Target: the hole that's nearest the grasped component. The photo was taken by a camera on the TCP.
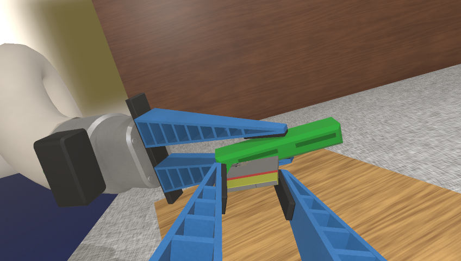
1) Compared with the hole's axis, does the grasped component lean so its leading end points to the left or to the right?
Right

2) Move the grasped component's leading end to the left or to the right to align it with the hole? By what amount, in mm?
2.4 mm right

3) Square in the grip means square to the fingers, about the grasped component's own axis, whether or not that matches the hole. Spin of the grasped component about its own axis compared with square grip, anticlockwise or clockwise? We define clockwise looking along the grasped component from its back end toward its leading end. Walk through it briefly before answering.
Across its leading end, its midline runs from [232, 165] to [278, 157]
Square in the fingers, that would run from [232, 157] to [278, 165]
So it's rolled about 21° anticlockwise
Answer: Anticlockwise

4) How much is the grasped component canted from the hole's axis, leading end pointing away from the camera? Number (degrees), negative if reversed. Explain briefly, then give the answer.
Leading end at [255, 161]
30 mm back along its center line: [248, 185]
If it were straight, that would be at [264, 193]
The difference has a component of 11.3 px nearer to the camera
At about 2.11 px/mm, that's 11.3 / 2.11 = 5.4 mm
Its back end leans asin(5.4 / 30) = 10° that way, so its leading end points further from the camera
Answer: +10

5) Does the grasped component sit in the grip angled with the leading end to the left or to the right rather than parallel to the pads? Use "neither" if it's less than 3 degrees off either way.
Right

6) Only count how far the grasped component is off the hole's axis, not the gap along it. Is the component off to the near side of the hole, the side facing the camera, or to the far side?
near

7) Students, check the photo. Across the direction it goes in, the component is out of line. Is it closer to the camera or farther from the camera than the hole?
Closer
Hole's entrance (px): [258, 156]
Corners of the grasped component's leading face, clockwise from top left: [232, 163], [278, 155], [278, 159], [233, 167]
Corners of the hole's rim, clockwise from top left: [237, 159], [277, 148], [278, 152], [239, 163]
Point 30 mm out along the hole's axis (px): [266, 180]
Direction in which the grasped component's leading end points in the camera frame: [0.17, -0.22, 0.96]
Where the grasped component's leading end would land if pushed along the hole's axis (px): [249, 143]
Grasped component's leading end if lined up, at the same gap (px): [265, 176]
